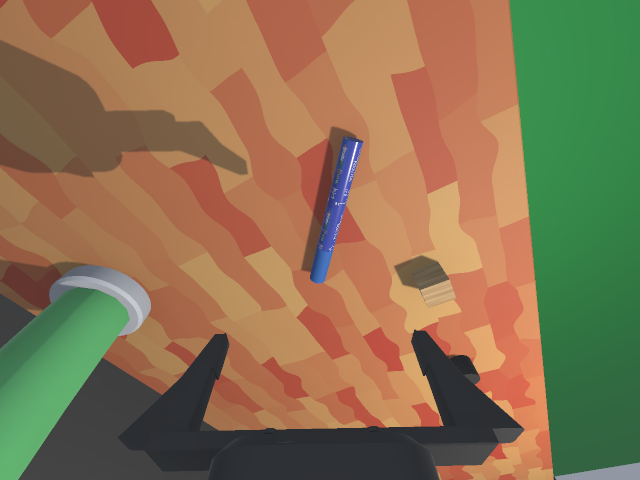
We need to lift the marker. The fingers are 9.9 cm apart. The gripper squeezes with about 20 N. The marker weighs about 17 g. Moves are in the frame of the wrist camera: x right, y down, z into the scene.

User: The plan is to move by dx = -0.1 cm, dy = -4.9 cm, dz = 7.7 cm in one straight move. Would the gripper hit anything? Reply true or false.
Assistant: false

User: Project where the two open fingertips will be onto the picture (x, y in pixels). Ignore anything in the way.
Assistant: (259, 245) and (378, 243)

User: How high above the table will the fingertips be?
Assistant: 3.5 cm

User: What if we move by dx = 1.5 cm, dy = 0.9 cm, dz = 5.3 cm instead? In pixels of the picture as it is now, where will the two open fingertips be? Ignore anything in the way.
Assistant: (272, 324) and (406, 321)

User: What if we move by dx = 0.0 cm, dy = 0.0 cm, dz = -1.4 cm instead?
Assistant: (218, 349) and (422, 345)

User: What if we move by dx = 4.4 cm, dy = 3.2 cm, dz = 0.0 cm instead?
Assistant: (310, 399) and (494, 395)
